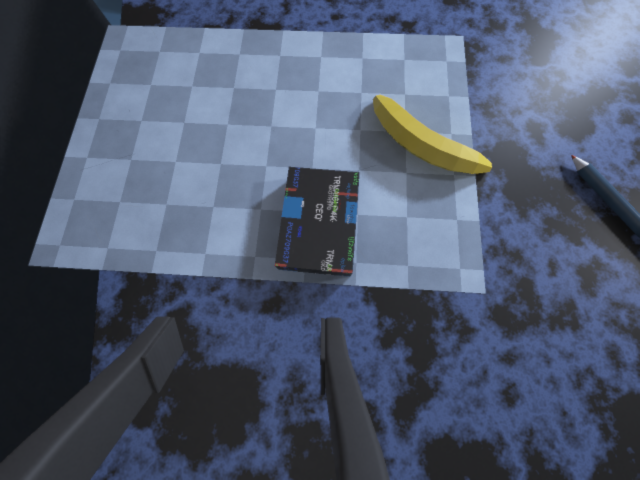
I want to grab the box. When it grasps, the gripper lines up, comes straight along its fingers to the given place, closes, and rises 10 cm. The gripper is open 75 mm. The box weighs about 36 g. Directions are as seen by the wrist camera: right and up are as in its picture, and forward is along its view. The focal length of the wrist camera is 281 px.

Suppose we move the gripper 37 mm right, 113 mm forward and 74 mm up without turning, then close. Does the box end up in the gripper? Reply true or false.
true
